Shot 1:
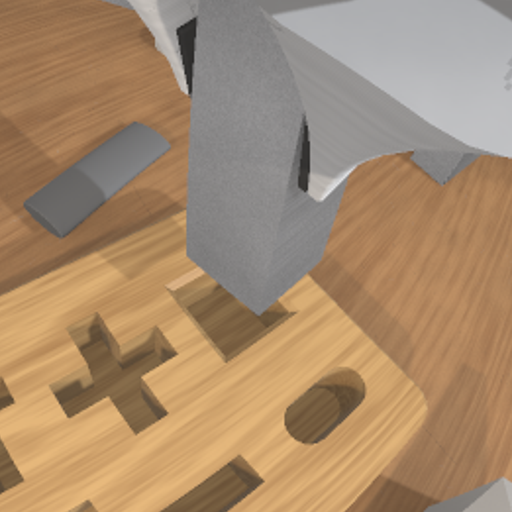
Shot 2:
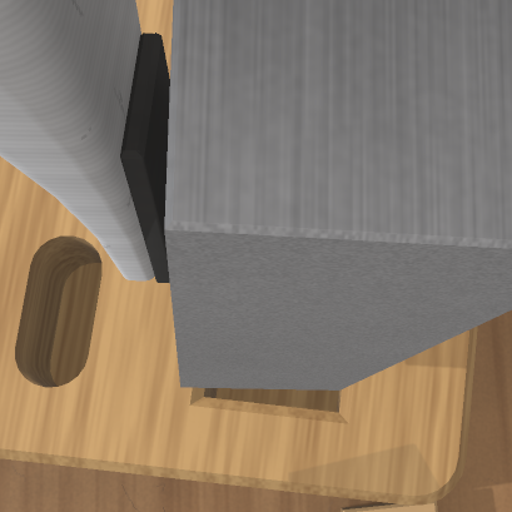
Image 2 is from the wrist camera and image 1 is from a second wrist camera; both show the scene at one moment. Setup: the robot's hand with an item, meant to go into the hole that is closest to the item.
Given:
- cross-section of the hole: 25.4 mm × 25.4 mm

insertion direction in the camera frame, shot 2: [-0.04, 0.16, 0.99]
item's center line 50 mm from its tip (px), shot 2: (309, 216)
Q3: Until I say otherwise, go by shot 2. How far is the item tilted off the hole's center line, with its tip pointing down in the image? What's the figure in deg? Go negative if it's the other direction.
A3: 0
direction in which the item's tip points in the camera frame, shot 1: [-0.17, 0.77, 0.62]
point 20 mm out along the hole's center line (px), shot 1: (246, 263)
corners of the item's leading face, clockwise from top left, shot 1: (185, 256), (251, 212), (320, 261), (258, 317)
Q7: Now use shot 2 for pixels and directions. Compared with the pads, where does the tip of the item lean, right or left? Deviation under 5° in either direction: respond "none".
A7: left
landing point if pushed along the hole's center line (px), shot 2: (269, 335)
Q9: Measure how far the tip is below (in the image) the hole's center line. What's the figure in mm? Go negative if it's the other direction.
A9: -0.1
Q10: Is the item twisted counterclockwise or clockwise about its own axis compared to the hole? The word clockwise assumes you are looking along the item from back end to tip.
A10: counterclockwise
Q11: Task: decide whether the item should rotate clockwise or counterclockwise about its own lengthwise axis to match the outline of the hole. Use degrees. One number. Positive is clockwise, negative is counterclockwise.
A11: +6
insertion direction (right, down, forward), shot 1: [-0.27, 0.69, 0.67]
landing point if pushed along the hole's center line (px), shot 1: (236, 303)
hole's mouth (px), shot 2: (279, 336)
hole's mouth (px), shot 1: (232, 299)
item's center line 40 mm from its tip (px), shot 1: (278, 126)
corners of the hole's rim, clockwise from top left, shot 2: (221, 262), (354, 278), (339, 411), (202, 395)
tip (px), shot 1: (254, 259)
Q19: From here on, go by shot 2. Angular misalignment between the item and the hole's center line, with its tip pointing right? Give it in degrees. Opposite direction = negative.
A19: -8
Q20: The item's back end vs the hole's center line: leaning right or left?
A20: right
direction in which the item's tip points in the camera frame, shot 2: [-0.18, 0.15, 0.97]
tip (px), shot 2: (262, 311)
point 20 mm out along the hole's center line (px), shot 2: (275, 316)
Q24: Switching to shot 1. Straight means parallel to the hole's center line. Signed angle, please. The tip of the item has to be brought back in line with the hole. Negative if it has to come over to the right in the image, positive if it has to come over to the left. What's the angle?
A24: 7°
